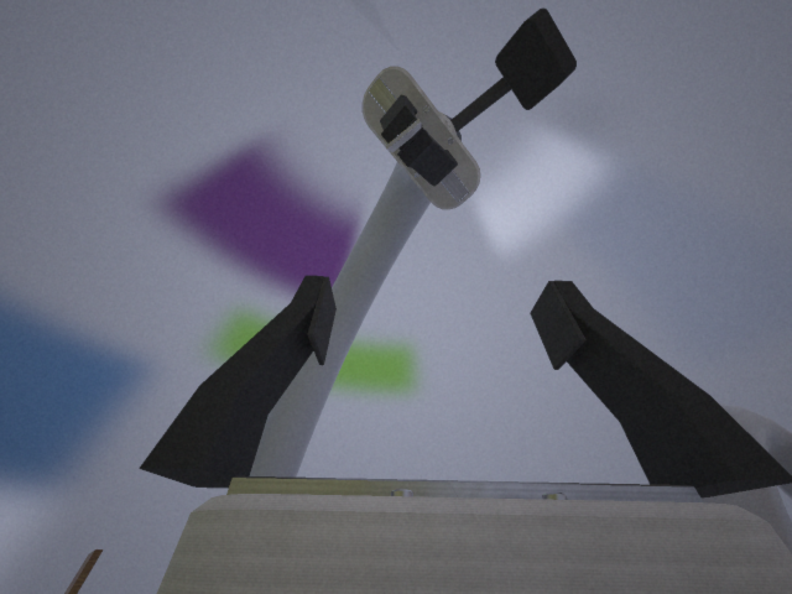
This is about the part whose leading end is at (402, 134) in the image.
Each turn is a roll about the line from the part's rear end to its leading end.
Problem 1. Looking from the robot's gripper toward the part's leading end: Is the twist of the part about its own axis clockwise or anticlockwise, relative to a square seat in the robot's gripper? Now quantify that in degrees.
8 degrees anticlockwise
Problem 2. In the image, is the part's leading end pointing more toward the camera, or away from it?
toward
